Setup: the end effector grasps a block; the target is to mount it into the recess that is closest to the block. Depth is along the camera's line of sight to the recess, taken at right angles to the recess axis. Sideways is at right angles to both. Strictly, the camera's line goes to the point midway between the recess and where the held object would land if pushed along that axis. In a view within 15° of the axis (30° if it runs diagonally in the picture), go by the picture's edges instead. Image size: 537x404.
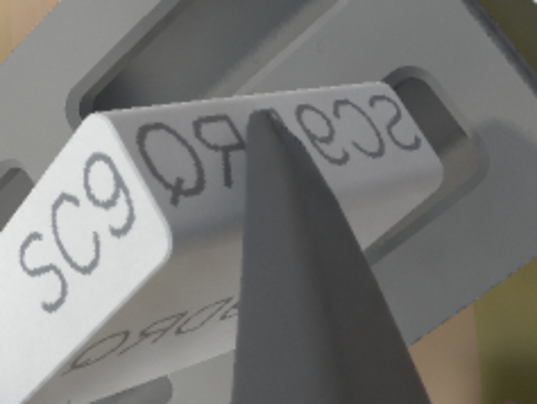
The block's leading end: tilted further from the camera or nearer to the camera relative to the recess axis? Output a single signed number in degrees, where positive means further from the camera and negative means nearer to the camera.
-18
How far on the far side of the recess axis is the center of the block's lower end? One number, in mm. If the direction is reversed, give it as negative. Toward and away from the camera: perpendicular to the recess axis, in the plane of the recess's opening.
0.0
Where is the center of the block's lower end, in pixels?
(305, 225)
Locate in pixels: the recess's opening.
(322, 217)
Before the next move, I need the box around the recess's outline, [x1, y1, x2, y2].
[177, 68, 486, 350]
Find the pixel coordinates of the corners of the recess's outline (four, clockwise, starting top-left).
(177, 263), (413, 68), (486, 164), (239, 350)
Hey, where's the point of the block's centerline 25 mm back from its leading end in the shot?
(202, 252)
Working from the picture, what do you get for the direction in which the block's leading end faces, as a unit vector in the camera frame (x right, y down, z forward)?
[0.69, -0.15, 0.71]
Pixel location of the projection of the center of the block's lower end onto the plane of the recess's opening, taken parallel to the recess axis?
(322, 217)
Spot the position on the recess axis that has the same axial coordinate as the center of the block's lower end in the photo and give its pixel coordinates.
(305, 225)
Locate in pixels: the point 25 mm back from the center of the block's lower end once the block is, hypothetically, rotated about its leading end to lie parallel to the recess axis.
(247, 251)
